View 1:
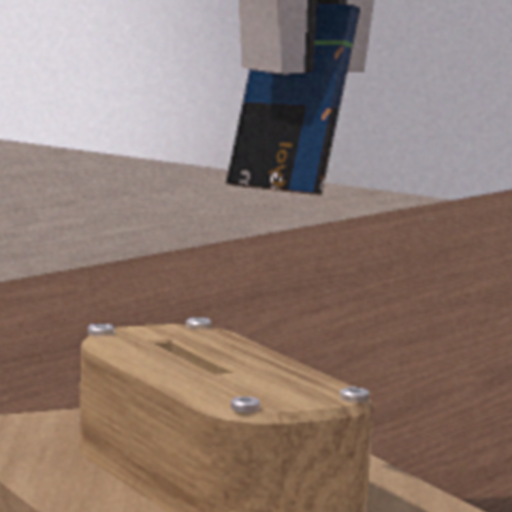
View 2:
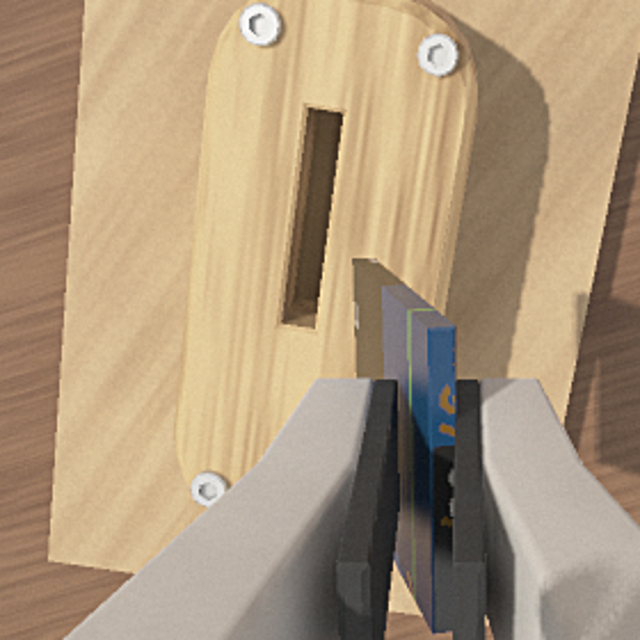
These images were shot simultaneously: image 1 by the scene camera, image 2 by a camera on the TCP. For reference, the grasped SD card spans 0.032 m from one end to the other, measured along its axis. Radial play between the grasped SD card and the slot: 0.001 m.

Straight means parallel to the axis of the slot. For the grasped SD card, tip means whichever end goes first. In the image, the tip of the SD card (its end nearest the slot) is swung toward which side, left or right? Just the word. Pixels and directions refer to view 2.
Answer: left

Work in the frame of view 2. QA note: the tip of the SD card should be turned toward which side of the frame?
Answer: Right

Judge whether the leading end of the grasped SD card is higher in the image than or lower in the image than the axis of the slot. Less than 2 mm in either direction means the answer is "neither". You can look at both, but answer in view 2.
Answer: Lower

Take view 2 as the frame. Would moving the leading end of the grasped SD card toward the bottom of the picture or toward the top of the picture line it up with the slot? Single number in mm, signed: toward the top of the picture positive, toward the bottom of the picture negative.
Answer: 9.4

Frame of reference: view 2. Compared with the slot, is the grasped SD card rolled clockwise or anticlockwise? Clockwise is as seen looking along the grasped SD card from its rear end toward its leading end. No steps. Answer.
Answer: Anticlockwise

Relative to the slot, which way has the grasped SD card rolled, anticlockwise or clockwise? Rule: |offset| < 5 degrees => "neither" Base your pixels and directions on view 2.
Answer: Anticlockwise

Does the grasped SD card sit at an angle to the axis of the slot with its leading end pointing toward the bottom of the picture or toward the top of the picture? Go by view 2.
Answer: Down

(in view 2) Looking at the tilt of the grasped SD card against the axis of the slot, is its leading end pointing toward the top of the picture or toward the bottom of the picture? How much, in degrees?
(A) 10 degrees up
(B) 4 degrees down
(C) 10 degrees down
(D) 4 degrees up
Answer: B

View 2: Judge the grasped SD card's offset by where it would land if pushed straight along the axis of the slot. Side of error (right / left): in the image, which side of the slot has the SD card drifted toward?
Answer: Right
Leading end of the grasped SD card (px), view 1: (272, 189)
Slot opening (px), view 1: (193, 355)
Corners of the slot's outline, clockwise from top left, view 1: (151, 341), (171, 339), (237, 371), (216, 373)
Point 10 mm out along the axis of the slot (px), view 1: (195, 299)
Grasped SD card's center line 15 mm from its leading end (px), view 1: (290, 103)
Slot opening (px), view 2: (311, 222)
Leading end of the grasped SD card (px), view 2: (366, 380)
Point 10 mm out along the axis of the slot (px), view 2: (300, 240)
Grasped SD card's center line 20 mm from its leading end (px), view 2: (410, 439)
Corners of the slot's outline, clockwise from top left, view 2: (307, 107), (343, 113), (314, 330), (280, 324)
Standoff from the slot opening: 30.2 mm
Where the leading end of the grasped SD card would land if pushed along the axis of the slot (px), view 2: (384, 300)
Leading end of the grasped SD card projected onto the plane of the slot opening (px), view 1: (263, 362)
